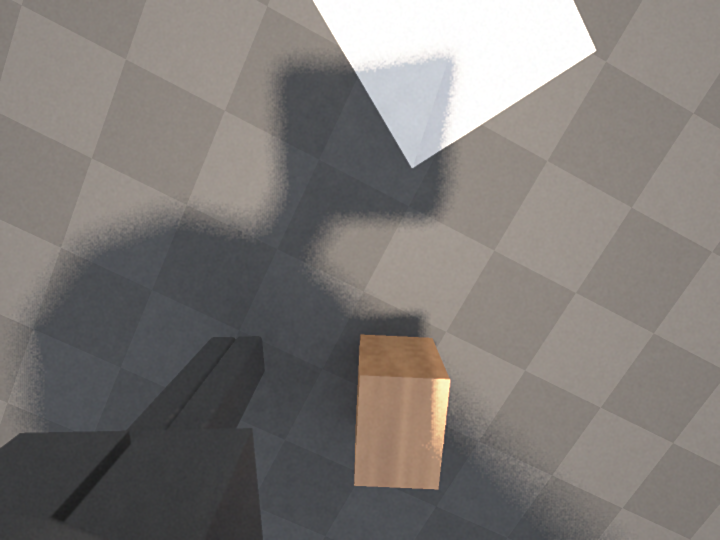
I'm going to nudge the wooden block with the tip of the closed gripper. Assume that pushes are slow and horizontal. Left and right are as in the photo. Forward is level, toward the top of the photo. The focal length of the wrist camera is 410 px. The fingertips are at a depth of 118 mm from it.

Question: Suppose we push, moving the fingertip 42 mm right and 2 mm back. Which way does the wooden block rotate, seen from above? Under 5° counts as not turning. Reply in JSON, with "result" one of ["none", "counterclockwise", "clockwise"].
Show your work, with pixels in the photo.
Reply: The push goes from [239, 353] to [386, 358].
In the photo, it goes mostly right.
The center of mass is at [396, 405]. Projected to the push's height, it's at [395, 397].
The push's line passes above the center of mass.
Pushing right, above the center of mass, turns it clockwise.
Answer: {"result": "clockwise"}

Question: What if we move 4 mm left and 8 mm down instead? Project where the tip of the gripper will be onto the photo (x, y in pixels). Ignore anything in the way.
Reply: [234, 341]

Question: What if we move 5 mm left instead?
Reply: [222, 353]
